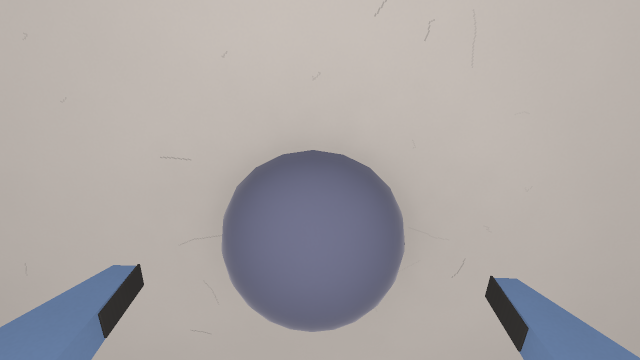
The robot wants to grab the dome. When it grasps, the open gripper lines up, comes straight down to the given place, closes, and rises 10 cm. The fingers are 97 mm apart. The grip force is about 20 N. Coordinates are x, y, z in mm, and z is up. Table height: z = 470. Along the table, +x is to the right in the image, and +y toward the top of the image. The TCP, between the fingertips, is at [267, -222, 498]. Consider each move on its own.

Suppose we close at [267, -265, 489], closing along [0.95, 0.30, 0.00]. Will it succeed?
No.

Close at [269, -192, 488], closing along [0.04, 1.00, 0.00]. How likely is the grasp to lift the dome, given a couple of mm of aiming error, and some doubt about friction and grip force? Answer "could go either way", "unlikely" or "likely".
unlikely

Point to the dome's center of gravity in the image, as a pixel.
[312, 254]

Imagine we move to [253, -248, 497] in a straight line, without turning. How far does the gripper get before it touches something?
All the way

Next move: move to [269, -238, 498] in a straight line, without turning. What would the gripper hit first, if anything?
Nothing
